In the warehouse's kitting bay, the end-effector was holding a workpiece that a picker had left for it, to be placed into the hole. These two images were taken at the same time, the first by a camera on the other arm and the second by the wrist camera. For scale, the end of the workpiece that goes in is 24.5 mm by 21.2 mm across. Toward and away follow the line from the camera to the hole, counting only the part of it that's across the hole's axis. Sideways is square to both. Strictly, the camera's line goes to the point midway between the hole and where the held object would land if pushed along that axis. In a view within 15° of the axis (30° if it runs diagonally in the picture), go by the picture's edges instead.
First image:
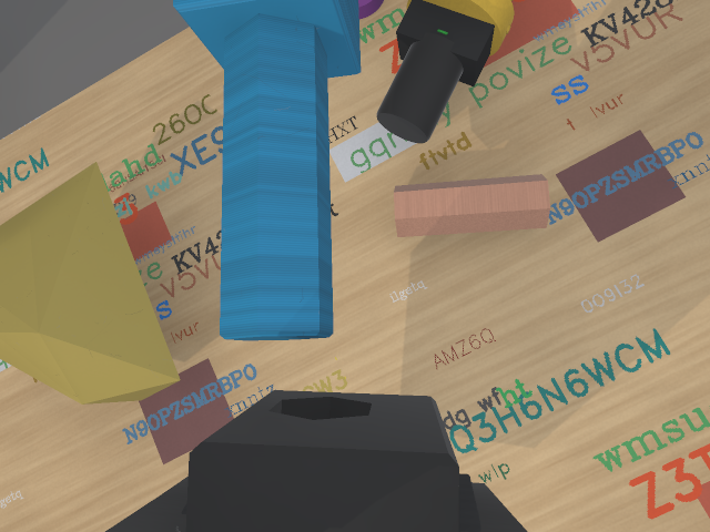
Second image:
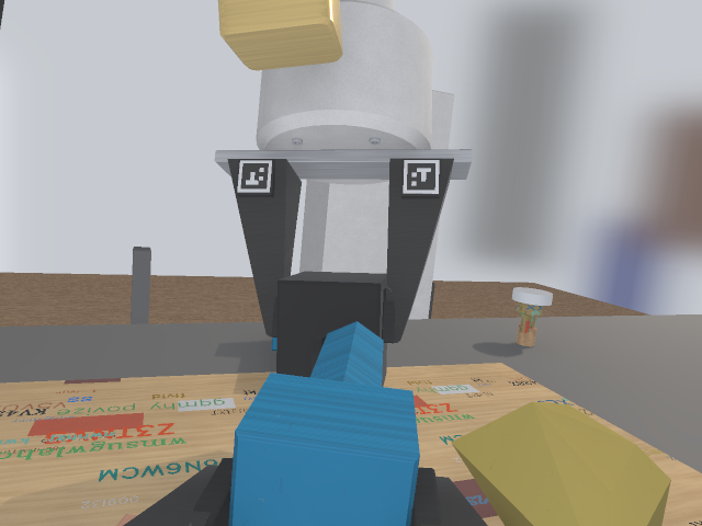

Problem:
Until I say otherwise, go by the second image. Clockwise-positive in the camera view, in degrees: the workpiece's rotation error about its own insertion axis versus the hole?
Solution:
6°
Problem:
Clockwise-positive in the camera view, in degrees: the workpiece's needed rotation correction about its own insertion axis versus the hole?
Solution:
-6°
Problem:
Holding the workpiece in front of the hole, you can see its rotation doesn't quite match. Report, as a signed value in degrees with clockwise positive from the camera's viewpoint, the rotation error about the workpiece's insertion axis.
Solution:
+6 degrees
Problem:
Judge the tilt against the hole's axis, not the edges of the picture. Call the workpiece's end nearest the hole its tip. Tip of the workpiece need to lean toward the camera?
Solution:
No
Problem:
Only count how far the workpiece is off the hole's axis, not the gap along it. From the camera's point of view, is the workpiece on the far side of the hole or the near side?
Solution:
The near side
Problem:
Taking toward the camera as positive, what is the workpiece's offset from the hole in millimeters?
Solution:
10.8 mm
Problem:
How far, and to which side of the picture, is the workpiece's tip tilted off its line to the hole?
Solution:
6° to the left
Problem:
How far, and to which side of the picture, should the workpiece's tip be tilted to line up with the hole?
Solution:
6° to the right
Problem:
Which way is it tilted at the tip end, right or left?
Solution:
left
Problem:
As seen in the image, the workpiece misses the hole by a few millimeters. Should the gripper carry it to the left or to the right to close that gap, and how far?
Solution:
To the left, 3.8 mm
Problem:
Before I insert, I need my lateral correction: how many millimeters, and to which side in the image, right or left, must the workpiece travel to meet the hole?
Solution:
3.8 mm, left
